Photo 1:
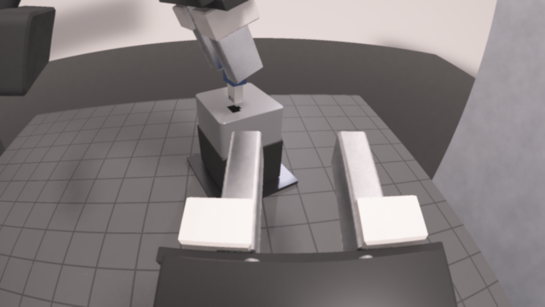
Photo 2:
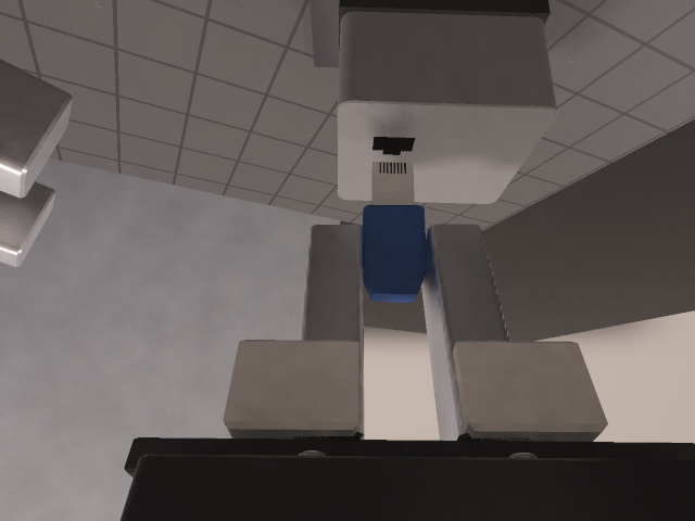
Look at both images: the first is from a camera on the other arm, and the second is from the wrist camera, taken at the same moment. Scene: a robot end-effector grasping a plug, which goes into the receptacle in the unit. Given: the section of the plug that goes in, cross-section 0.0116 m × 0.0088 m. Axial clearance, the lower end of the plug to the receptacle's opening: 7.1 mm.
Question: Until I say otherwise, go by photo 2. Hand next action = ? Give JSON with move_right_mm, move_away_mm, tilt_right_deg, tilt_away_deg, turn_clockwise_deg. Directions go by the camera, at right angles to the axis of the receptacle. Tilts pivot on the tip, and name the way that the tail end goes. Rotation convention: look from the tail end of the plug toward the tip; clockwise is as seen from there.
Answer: {"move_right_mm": 0.5, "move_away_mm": -1.2, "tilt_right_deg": 0, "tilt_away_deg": 0, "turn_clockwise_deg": 2}
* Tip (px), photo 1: x=235, y=100
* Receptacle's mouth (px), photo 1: x=233, y=108
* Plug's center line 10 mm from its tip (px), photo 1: x=234, y=88
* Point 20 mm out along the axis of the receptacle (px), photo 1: x=233, y=84
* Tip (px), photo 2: x=391, y=167
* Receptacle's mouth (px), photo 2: x=393, y=144
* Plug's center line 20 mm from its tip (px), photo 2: x=392, y=230
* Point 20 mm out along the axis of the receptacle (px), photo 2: x=394, y=205
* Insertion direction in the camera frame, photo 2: [0.02, -0.94, 0.34]
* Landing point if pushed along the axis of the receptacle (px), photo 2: x=391, y=146
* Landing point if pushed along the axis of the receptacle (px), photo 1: x=235, y=108
